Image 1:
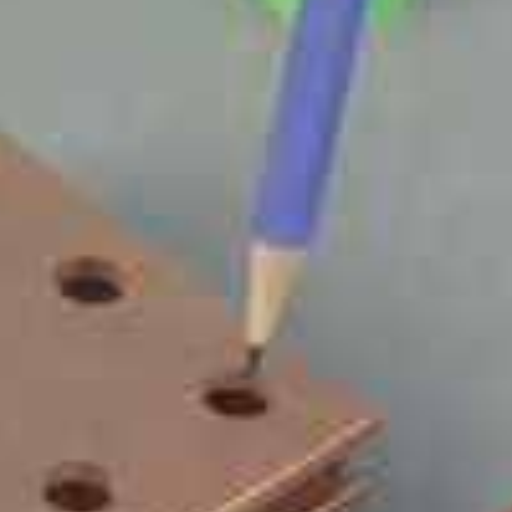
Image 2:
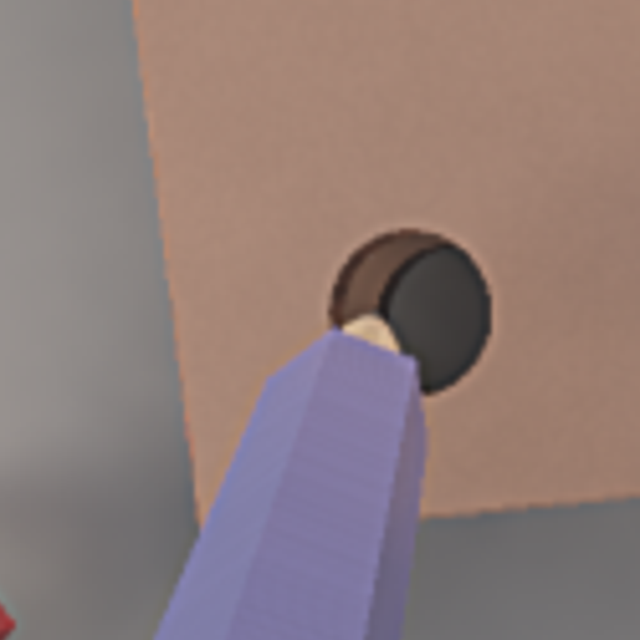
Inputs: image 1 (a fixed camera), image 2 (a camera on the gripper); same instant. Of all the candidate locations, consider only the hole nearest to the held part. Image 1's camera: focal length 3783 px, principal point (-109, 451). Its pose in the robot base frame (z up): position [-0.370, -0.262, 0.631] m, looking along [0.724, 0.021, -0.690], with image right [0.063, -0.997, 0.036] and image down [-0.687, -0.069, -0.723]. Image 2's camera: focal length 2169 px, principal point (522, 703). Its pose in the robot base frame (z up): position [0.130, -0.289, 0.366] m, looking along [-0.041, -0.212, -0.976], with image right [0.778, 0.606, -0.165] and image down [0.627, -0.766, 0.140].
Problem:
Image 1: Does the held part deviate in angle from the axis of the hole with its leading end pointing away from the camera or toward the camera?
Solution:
Toward

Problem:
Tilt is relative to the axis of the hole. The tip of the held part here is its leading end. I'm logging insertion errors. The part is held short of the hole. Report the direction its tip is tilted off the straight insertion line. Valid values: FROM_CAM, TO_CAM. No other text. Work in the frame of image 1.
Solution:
TO_CAM

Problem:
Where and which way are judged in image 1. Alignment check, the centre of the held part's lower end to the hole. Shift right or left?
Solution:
Left

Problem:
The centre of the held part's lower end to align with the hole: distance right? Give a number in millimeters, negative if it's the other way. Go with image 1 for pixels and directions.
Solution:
-1.5

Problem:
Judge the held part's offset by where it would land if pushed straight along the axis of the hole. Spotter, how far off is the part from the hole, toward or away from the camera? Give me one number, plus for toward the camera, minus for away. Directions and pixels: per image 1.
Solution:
+0.8 mm

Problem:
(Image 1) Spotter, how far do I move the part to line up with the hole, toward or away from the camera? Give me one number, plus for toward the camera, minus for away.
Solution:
-0.8 mm

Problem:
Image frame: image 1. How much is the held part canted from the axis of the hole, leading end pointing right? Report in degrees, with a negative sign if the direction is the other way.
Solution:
-4

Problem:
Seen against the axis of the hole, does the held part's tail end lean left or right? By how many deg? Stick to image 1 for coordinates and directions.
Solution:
Right, 4°

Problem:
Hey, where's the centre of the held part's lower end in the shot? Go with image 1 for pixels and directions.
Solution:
(249, 375)

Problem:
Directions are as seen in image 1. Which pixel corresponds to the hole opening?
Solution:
(238, 392)

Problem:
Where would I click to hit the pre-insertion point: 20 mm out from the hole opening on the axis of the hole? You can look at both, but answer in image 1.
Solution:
(250, 303)

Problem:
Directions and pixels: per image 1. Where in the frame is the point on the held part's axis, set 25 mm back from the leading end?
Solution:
(280, 239)

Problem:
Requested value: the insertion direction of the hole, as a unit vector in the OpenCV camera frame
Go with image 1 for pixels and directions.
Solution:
[-0.04, 0.72, 0.69]

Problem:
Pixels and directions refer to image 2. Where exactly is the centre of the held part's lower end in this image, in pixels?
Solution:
(374, 319)

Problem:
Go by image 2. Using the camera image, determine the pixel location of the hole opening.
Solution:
(410, 313)

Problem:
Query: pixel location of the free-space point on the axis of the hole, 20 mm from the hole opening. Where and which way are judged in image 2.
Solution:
(345, 302)

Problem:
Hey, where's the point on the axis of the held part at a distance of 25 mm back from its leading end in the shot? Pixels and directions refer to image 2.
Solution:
(349, 409)

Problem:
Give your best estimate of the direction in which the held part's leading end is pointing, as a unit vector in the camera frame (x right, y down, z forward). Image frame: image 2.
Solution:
[0.00, -0.39, 0.92]

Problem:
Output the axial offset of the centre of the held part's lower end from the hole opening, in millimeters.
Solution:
5.0 mm

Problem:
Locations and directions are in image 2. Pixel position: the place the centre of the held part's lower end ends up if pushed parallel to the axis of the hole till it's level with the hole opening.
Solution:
(389, 321)

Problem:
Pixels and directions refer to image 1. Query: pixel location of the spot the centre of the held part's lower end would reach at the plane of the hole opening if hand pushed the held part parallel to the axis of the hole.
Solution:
(246, 397)

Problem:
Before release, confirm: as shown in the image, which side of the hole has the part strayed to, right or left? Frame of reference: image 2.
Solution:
Left

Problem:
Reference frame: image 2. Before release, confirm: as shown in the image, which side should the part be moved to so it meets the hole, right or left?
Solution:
Right

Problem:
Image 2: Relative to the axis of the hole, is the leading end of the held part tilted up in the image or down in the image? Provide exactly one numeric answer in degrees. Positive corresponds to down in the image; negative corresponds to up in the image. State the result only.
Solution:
-15

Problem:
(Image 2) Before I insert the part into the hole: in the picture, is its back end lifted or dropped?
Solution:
Dropped
